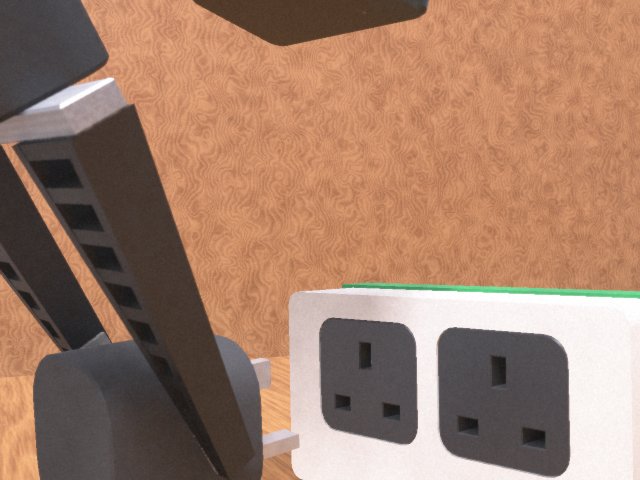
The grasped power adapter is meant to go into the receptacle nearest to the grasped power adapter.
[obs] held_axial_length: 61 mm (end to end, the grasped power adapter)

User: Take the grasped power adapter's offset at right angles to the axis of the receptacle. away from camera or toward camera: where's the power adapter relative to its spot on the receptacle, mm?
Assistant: toward camera, 3 mm
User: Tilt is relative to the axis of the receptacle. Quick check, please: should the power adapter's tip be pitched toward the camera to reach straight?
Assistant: No
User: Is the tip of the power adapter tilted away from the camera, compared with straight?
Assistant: No
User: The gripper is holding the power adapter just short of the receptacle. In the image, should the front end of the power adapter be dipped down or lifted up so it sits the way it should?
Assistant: down
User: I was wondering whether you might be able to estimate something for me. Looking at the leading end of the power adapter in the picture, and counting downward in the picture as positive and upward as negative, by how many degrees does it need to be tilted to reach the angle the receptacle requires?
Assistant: +3°
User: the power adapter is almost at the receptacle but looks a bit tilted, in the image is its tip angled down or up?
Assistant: its tip is angled up.
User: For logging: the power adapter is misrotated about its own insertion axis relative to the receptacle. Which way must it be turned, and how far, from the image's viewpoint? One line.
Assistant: counterclockwise 4 degrees
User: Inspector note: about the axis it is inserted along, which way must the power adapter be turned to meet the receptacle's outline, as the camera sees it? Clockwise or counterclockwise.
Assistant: counterclockwise
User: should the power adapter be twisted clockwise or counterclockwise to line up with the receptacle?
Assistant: counterclockwise
